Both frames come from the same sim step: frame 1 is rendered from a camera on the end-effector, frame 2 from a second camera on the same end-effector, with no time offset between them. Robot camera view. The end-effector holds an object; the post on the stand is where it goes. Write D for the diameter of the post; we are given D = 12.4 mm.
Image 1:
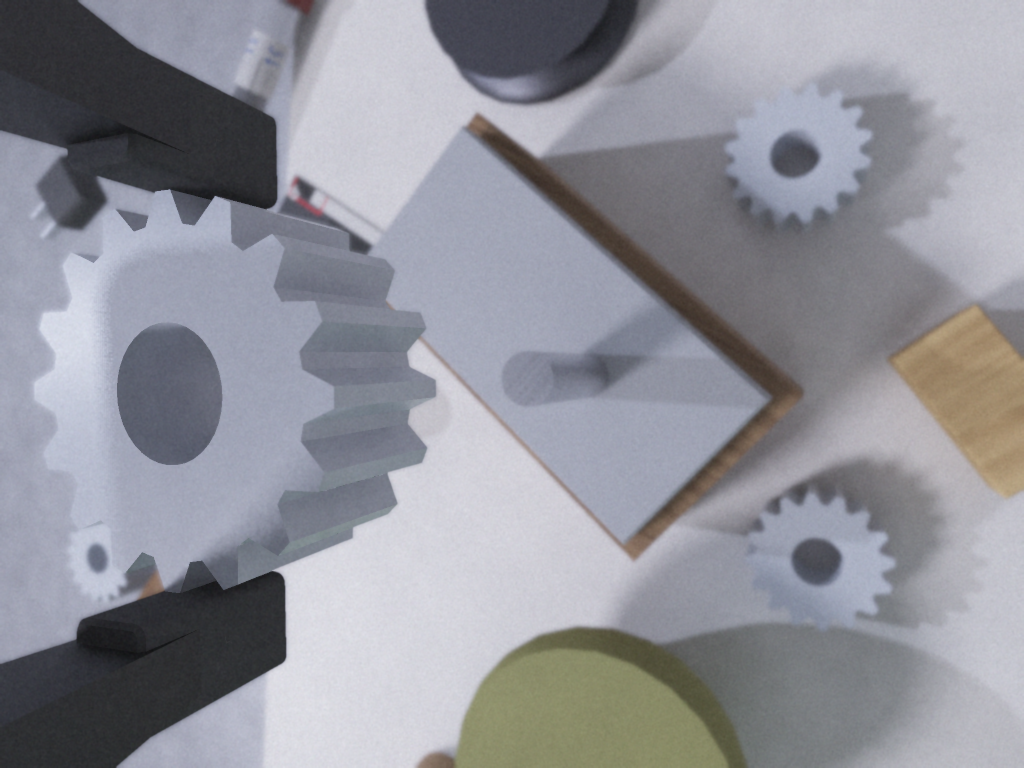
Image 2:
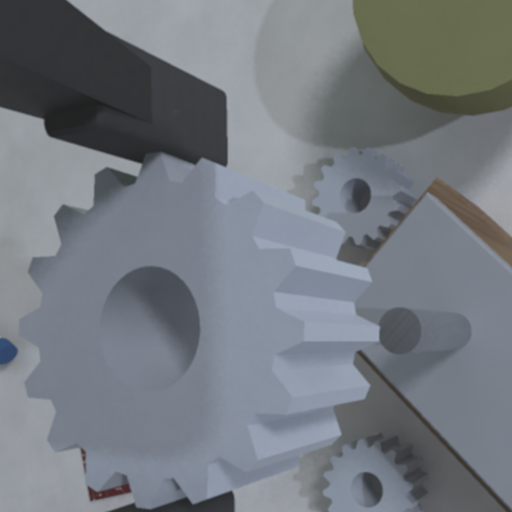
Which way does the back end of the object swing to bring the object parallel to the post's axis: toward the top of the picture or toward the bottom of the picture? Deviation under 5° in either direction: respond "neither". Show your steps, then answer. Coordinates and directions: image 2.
Leading end at [248, 331]
10 mm back along its center line: [204, 330]
If it were straight, that would be at [203, 331]
The difference has a component of 1.0 px toward the top of the picture
At about 7.4 px/mm, that's 1.0 / 7.4 = 0.1 mm
Its back end leans asin(0.1 / 10) = 1° that way, so its leading end points toward the bottom of the picture
Final answer: neither
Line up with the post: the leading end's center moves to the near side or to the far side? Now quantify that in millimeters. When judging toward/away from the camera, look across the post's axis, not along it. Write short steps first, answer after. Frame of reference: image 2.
Image 2: leading end at [248, 331], post at [399, 330]
Image 1: leading end at [293, 386], post at [526, 378]
Let g be the gap along the axis, d the offset away from image 2's camera, and s the offset downward in image 2
s ≈ 0.3 mm
In image 2 it looks 22.6 mm out along the axis: 0.38 g + 0.92 d = 22.6
In image 1 it looks 30.8 mm out along the axis: 0.36 g - 0.93 d - 0.04 s = 30.8
Solving: g = 72.1 mm, d = -5.2 mm
Final answer: far side, 5.2 mm
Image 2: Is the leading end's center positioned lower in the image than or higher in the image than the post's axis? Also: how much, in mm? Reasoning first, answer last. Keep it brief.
Leading end at [248, 331], post at [399, 330]
Gap along the axis ≈ 71.2 mm
Pushed straight on, it lands at [418, 332]
Its miss has a component of 1.1 px toward the bottom of the picture
Scale that way ≈ 3.86 px/mm
Offset = 1.1 / 3.86 = 0.3 mm
Final answer: lower, 0.3 mm
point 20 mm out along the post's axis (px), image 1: [489, 380]
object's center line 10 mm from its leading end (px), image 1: [237, 389]
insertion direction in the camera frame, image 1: [0.38, -0.02, 0.92]
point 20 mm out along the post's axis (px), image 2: [365, 330]
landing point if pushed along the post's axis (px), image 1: [505, 377]
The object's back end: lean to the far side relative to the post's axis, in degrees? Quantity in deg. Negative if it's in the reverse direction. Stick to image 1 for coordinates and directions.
0
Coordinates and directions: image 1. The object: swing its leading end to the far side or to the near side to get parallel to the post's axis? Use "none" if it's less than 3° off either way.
none
